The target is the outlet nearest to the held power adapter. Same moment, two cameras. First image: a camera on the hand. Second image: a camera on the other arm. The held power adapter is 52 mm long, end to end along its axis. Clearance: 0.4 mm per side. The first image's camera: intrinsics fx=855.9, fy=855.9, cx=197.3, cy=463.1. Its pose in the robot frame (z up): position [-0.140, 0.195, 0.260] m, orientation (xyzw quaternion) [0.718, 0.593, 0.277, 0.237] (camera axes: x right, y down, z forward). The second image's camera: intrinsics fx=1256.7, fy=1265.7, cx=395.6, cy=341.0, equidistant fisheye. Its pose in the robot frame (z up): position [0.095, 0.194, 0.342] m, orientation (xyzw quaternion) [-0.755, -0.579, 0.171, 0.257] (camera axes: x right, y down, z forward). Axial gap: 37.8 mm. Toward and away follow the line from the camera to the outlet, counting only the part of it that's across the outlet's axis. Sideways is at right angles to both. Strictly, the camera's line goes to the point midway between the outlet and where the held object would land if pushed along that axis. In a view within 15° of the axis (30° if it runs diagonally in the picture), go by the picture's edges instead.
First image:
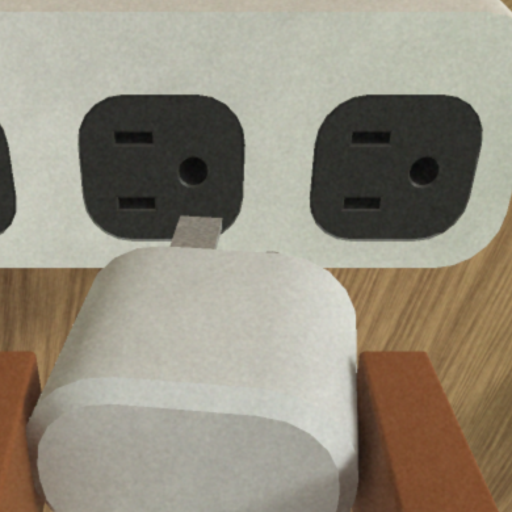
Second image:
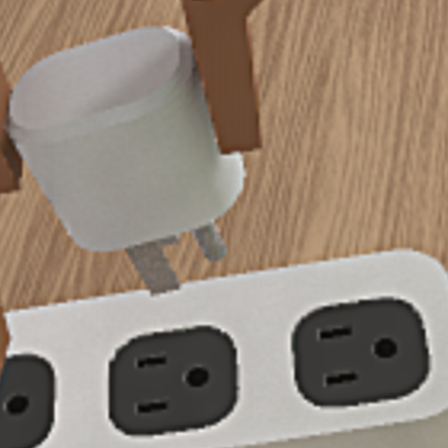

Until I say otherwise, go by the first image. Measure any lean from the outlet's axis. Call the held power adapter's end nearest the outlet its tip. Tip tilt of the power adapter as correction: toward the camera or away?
As correction, the tip should be tilted 1.9° toward the camera.
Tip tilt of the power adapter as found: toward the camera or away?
As found, the tip is tilted 1.9° away from the camera.
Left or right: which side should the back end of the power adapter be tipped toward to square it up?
Right
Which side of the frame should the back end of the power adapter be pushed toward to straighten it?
Right
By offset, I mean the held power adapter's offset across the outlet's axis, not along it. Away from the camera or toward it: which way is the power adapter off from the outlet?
toward
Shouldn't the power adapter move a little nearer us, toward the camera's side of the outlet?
No
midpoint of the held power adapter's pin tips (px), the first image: (234, 261)
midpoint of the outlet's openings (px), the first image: (162, 172)
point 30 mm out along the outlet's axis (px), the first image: (156, 249)
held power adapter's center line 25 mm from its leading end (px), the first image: (215, 348)
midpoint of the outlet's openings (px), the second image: (172, 380)
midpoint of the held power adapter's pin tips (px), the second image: (189, 261)
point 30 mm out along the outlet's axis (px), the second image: (140, 301)
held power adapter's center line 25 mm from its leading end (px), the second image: (146, 179)
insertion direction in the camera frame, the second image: [0.08, 0.57, 0.82]
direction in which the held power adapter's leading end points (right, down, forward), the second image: [0.21, 0.57, 0.79]
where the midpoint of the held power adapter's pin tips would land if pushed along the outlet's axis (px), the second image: (224, 364)
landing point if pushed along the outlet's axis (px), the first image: (227, 160)
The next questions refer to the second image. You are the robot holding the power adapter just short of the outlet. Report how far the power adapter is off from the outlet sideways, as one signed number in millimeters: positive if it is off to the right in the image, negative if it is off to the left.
+12.5 mm
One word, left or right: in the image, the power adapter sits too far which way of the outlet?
right
